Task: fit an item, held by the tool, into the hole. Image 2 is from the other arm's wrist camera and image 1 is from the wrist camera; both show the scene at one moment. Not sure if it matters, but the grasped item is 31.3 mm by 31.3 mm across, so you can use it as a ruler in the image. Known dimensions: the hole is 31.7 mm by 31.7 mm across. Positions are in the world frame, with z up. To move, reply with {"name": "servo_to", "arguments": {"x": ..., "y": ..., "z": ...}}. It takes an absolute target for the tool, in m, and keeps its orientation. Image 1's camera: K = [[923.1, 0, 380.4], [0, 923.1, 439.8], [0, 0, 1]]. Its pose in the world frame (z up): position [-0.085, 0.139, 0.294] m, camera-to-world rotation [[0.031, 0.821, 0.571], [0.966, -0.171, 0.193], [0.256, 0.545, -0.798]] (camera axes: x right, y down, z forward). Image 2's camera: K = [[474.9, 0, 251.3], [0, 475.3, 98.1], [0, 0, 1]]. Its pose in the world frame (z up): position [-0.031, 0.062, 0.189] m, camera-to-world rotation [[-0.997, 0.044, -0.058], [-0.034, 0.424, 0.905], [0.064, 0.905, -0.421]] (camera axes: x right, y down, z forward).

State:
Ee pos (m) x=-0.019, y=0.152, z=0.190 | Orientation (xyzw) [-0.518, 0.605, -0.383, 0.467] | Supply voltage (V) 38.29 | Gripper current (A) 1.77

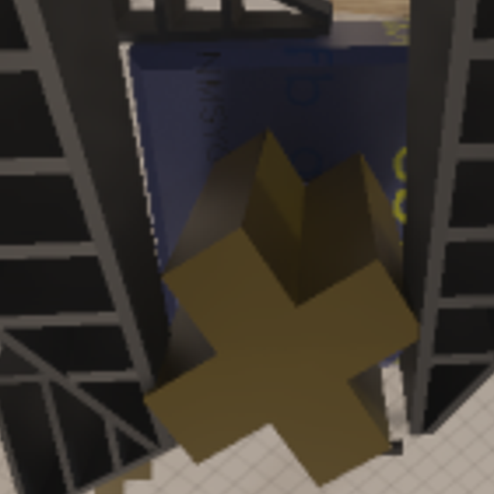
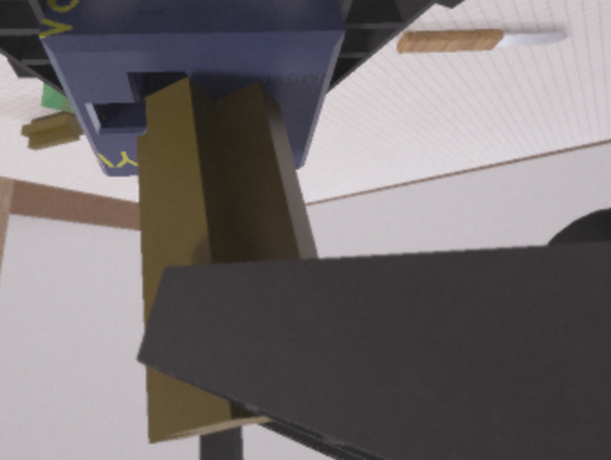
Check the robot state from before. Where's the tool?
x=-0.019, y=0.152, z=0.190
